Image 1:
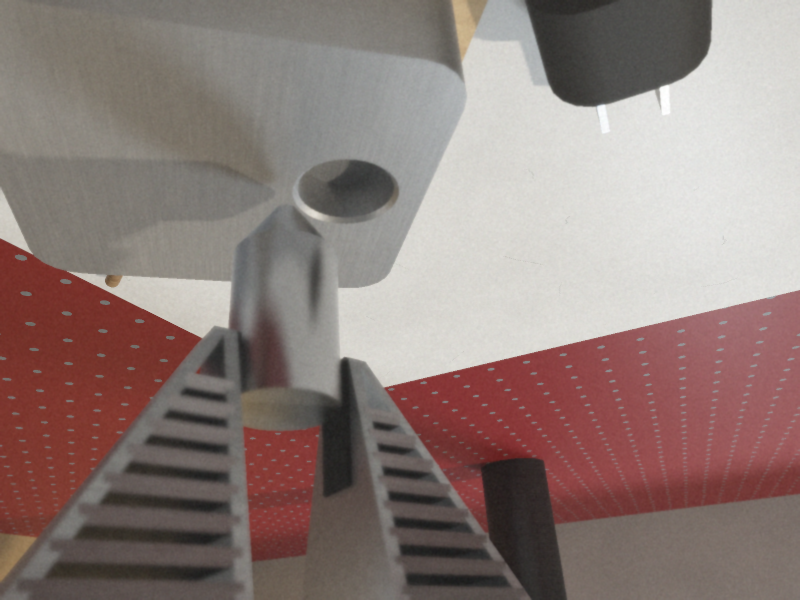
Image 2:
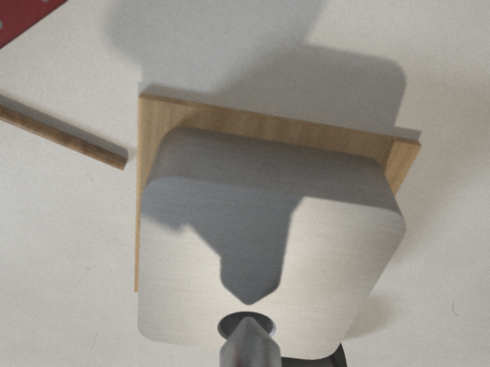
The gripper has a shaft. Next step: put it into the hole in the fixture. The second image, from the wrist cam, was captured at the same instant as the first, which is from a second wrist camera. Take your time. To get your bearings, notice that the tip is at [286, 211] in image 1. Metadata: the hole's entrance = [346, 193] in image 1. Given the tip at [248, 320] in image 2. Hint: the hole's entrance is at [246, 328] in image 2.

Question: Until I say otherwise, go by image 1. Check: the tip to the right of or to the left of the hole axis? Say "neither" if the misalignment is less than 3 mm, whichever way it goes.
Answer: left
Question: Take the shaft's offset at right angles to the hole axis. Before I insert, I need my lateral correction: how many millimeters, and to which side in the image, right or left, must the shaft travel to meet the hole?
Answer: 11.9 mm, right
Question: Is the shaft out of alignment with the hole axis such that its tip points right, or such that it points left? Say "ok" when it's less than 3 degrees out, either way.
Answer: ok
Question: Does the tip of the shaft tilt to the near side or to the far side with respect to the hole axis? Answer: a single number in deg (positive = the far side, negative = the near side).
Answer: 3
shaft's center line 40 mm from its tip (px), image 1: [283, 400]
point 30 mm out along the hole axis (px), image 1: [351, 327]
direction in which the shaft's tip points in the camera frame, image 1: [-0.07, -0.86, 0.51]
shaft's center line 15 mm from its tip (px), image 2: [250, 363]
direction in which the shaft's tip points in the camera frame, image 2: [-0.04, -0.61, 0.79]
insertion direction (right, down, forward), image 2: [0.02, -0.61, 0.79]
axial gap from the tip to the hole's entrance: 4.5 mm
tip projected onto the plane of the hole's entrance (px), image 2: [248, 309]
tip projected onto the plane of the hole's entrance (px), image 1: [286, 193]
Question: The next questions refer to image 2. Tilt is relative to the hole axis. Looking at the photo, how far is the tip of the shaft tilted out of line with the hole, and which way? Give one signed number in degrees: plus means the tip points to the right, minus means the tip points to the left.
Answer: -3°
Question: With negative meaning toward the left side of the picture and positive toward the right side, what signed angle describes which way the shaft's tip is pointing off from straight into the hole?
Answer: -3°
